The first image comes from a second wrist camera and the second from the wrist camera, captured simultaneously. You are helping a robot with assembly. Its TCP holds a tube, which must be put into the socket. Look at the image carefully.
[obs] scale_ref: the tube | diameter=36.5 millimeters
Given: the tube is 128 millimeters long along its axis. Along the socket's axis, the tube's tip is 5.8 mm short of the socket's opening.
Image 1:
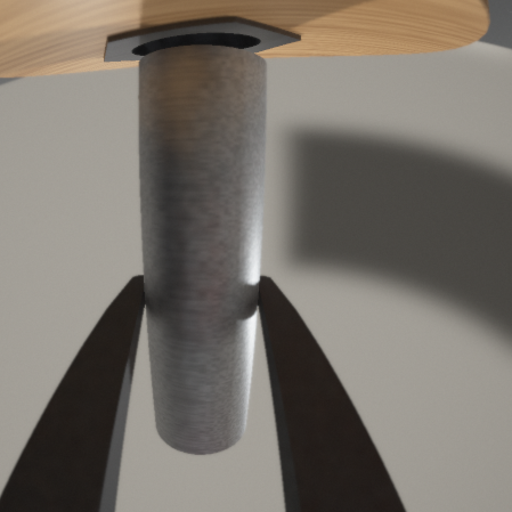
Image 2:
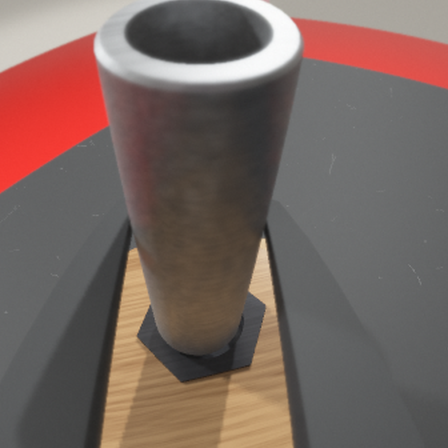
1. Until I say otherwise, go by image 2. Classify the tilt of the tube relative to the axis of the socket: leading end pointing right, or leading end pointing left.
Left
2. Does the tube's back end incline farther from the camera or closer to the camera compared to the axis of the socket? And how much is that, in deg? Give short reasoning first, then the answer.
If it were straight, the tube would be seen about 31° from end-on
It's seen about 22° from end-on
Its back end leans 31 - 22 = 9° closer to the camera, so its leading end points farther from the camera
=> 9° closer
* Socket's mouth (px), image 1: (196, 45)
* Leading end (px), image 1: (202, 63)
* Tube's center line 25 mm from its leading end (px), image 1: (202, 145)
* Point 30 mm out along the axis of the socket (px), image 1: (204, 142)
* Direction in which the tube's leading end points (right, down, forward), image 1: [0.00, -0.91, -0.41]
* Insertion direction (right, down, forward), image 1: [-0.08, -0.84, -0.54]
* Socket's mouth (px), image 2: (202, 321)
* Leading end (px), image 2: (197, 314)
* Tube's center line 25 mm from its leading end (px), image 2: (197, 289)
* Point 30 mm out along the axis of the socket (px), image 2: (196, 282)
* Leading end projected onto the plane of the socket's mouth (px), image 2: (198, 321)
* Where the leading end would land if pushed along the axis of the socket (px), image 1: (200, 45)
